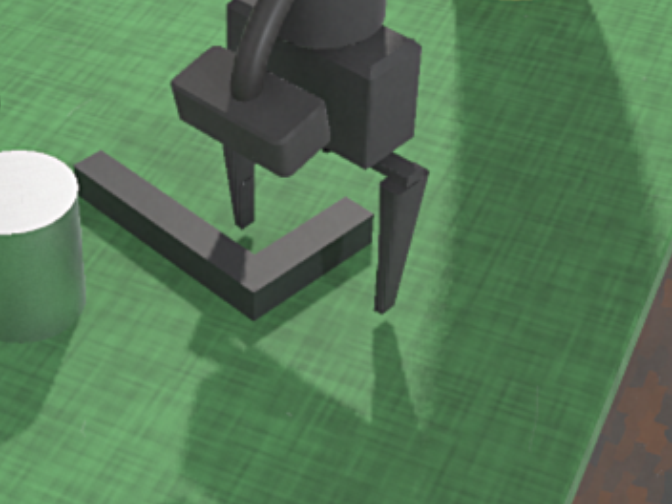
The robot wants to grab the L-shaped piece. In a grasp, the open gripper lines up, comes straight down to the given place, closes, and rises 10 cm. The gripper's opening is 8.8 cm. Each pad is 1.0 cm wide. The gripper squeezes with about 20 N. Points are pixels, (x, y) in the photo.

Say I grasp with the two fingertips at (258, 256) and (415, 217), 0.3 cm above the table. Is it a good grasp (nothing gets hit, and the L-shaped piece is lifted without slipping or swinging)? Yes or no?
No
